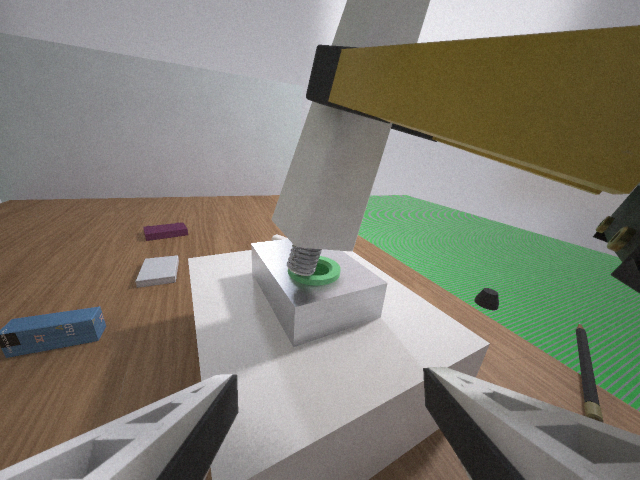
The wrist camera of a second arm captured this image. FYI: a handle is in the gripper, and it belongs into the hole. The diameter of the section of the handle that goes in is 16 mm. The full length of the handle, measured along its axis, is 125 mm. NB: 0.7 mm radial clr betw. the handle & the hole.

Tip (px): (300, 268)
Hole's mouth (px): (314, 266)
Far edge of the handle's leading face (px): (300, 262)
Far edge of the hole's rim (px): (314, 259)
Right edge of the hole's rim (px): (329, 267)
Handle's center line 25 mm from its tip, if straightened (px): (302, 223)
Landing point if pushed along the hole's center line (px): (300, 273)
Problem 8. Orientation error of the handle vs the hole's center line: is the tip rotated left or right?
Left
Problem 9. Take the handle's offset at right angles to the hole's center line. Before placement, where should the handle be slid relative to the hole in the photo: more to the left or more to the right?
It should be slid more to the right.
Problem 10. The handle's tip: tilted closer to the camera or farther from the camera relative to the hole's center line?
Closer
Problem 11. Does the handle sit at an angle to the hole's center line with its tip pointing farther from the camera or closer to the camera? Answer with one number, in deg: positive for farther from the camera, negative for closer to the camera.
-2
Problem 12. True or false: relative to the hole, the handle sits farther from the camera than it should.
False
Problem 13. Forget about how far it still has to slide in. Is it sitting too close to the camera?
Yes
